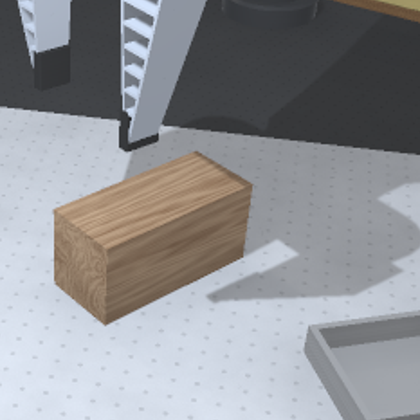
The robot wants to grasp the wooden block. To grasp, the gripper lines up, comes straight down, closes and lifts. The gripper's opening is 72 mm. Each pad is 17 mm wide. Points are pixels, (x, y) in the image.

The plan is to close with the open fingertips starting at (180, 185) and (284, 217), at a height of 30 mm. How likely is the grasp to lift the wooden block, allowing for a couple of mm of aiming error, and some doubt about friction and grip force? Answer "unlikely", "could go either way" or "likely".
unlikely
